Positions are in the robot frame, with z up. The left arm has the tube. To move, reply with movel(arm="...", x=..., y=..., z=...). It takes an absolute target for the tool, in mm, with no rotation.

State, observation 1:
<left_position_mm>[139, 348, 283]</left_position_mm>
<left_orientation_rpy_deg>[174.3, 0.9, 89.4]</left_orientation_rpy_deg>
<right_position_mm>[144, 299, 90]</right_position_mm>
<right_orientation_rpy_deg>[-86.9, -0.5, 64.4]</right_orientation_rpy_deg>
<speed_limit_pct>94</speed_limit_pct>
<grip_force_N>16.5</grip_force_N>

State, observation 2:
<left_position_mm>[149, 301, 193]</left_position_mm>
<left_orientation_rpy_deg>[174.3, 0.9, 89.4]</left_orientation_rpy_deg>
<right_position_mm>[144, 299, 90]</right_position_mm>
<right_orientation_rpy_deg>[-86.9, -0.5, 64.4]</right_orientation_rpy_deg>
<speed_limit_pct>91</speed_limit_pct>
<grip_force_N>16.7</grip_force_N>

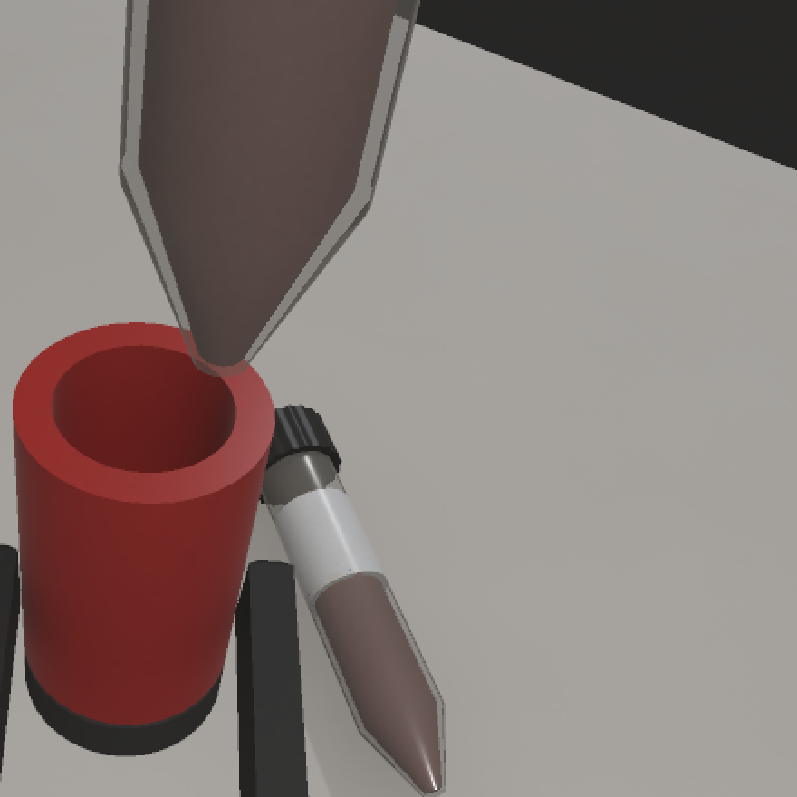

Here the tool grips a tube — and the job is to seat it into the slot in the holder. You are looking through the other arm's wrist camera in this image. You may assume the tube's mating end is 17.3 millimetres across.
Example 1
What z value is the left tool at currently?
193

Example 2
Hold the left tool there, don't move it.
movel(arm="left", x=149, y=301, z=193)
